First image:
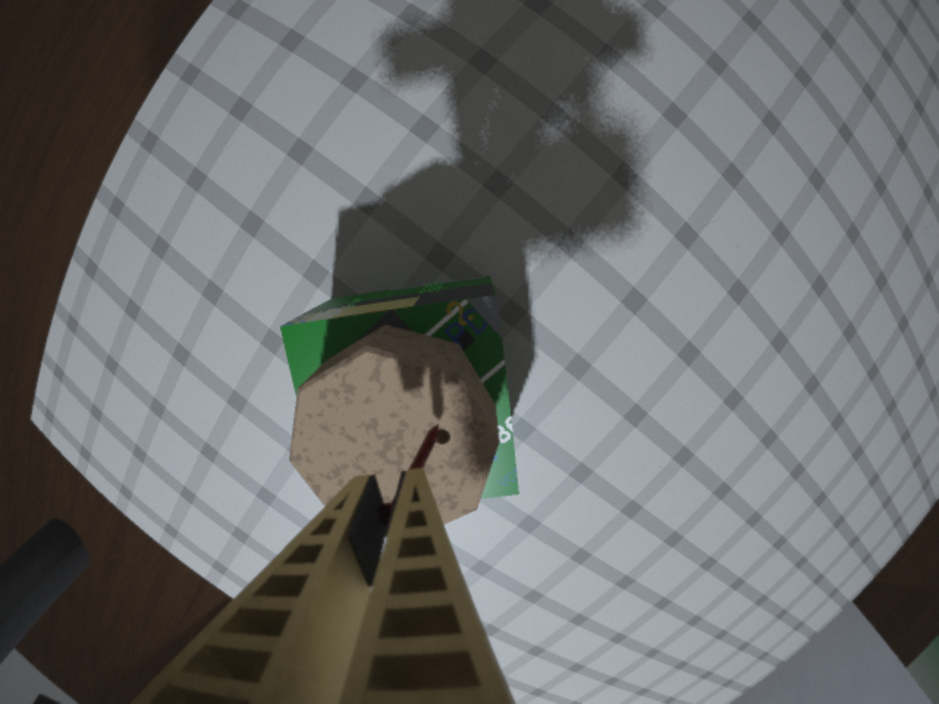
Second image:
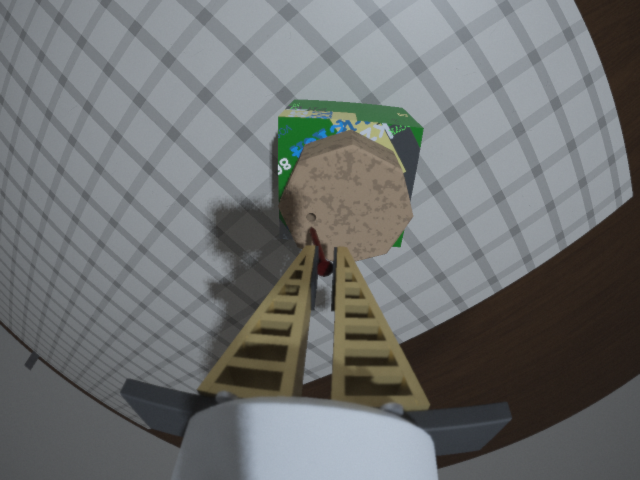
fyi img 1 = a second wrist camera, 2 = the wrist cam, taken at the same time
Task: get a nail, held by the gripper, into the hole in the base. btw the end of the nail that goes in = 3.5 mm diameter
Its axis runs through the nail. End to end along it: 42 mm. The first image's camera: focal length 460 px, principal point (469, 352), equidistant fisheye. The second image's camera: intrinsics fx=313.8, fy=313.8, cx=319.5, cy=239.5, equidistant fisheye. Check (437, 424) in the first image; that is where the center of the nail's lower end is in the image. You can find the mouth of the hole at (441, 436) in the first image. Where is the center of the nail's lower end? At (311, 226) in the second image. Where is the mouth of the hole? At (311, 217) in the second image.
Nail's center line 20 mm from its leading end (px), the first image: (418, 463)
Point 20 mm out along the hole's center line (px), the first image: (437, 468)
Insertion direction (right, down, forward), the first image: [0.01, -0.26, 0.96]
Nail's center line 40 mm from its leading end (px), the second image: (324, 266)
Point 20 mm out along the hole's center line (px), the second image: (307, 238)
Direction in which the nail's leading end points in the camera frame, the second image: [-0.16, -0.46, 0.87]
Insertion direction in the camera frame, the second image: [0.06, -0.56, 0.83]
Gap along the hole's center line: 1.6 mm
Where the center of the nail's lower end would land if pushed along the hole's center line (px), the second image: (311, 225)
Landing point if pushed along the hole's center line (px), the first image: (438, 422)
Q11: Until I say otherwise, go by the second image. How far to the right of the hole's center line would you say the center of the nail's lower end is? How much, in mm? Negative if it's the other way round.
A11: 0.9
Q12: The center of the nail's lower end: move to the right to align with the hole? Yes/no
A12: No
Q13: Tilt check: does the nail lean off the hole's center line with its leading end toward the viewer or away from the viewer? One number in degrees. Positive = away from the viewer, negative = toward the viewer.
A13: 8.4
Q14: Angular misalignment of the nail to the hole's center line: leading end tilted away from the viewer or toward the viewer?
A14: Away
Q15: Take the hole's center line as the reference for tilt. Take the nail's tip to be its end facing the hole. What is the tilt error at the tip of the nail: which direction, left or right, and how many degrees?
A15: Left, 11.8°
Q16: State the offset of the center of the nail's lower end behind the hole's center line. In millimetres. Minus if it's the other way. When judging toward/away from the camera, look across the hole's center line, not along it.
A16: 4.9
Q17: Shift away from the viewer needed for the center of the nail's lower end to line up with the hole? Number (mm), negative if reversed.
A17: -4.9
